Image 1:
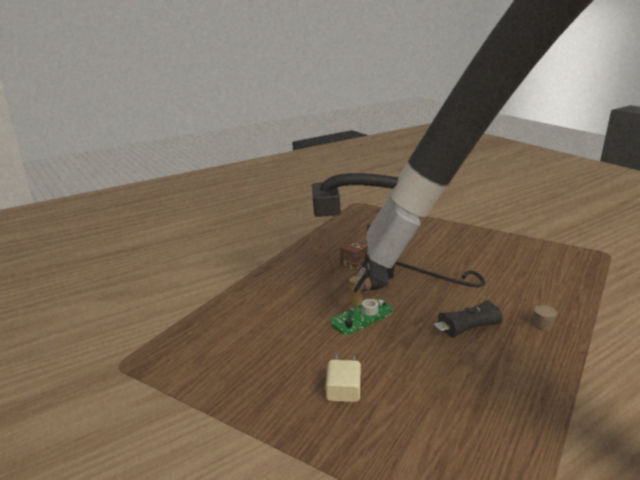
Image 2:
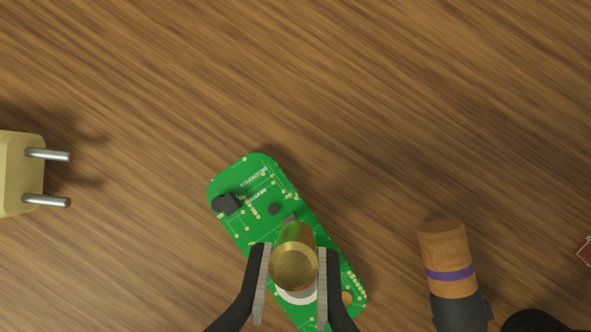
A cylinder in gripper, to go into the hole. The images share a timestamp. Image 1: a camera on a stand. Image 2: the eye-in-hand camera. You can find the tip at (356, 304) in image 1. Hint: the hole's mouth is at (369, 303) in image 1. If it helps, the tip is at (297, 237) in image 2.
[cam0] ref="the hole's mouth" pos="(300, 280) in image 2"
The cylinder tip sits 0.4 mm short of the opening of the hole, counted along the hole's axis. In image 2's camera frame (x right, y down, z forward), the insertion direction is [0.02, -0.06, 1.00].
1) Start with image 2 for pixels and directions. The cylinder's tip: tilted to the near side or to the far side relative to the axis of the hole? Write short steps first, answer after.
If it were straight, the cylinder would be seen about 16° from end-on
It's seen about 13° from end-on
Its rear end leans 16 - 13 = 3° to the near side, so its tip points to the far side
=> far side
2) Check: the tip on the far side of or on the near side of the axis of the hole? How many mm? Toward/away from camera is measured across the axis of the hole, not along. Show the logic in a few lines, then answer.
Image 2: tip at (297, 237), hole at (300, 280)
Image 1: tip at (356, 304), hole at (369, 303)
Let g be the gap along the axis, d the offset away from image 2's camera, and s the offset to the right in image 2
s ≈ -1.8 mm
In image 2 it looks -15.4 mm out along the axis: 0.38 g + 0.92 d + 0.02 s = -15.4
In image 1 it looks -1.5 mm out along the axis: 0.85 g + 0.05 d + 0.53 s = -1.5
Solving: g = 0.3 mm, d = -16.8 mm
=> near side, 16.8 mm
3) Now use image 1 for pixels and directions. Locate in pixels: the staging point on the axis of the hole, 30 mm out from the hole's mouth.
(370, 282)
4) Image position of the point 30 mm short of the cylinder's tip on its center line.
(355, 283)
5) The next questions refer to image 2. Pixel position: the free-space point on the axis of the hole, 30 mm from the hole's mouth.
(298, 321)
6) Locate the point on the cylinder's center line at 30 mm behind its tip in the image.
(293, 261)
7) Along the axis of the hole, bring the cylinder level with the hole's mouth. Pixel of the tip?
(297, 237)
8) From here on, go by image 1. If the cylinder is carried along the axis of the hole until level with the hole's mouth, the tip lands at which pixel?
(356, 304)
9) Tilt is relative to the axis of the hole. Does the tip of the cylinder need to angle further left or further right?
Further left
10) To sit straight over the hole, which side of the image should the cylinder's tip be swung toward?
Left
